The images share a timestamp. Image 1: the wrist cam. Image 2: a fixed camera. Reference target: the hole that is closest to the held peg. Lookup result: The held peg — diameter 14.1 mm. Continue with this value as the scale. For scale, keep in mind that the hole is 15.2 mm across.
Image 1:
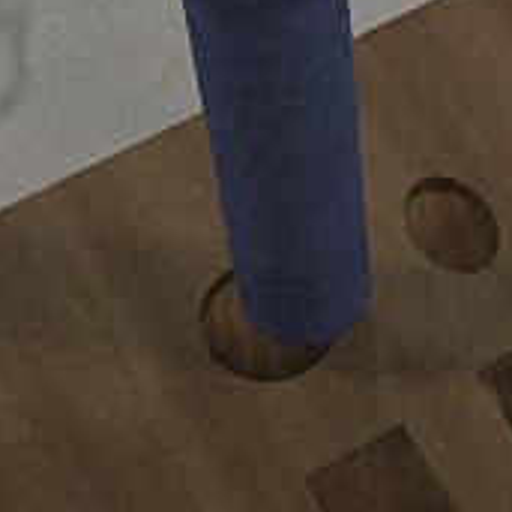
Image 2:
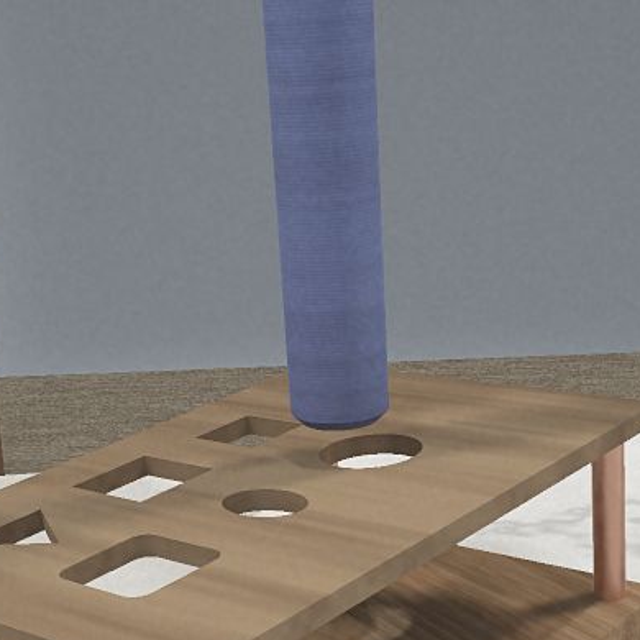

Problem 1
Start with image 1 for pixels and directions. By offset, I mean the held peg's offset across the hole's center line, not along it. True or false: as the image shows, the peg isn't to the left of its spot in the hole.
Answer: True

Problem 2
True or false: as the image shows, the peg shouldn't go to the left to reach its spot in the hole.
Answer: False

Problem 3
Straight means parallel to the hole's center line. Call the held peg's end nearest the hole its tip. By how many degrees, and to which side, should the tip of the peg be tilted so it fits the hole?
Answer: 2° to the left

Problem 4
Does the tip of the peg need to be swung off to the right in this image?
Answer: No.

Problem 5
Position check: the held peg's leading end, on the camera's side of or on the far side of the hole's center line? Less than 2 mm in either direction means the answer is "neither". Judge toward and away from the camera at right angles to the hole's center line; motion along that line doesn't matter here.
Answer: neither

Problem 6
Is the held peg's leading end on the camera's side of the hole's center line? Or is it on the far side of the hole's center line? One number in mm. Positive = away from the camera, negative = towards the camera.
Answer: -0.5

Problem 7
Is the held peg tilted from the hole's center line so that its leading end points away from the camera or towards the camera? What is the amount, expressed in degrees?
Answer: 1° towards
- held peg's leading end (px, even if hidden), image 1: (305, 294)
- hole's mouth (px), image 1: (268, 318)
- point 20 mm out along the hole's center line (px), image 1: (259, 225)
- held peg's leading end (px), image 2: (340, 419)
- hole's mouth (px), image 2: (370, 450)
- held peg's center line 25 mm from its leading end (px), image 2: (330, 242)
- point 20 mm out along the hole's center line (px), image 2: (358, 315)
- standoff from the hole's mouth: 5.6 mm
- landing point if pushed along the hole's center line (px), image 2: (343, 455)
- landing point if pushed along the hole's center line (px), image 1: (306, 319)
